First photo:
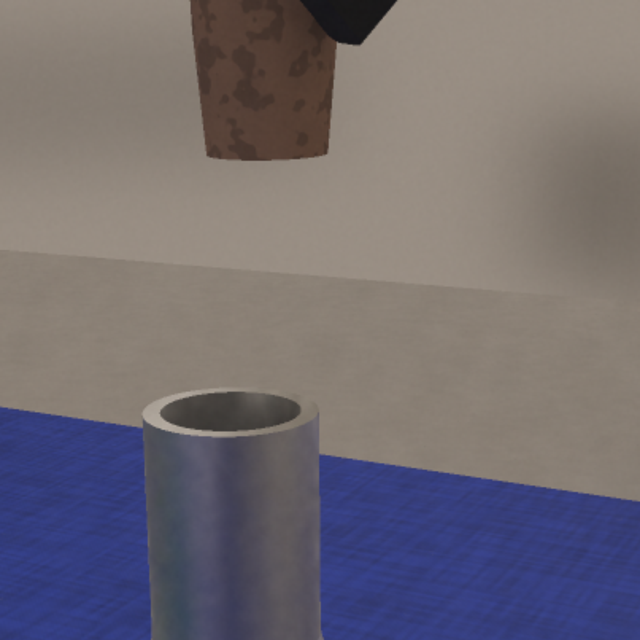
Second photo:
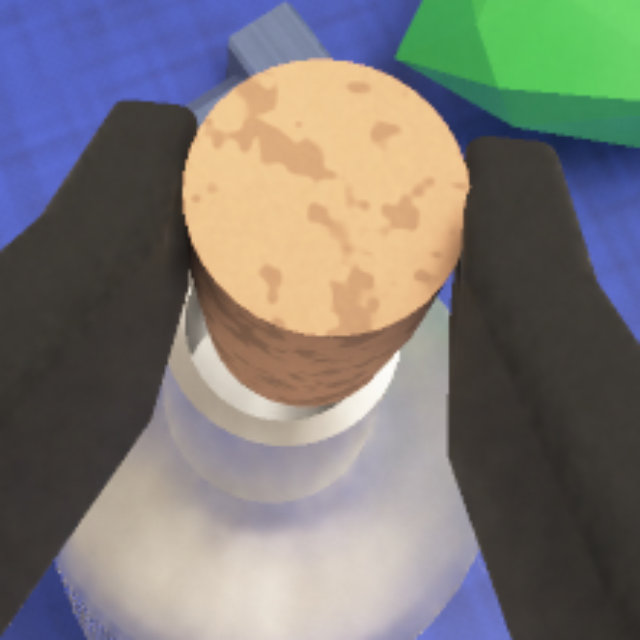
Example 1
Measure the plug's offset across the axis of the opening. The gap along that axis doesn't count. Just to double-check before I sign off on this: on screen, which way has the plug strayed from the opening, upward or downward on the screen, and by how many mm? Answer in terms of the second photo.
Downward, 8.0 mm
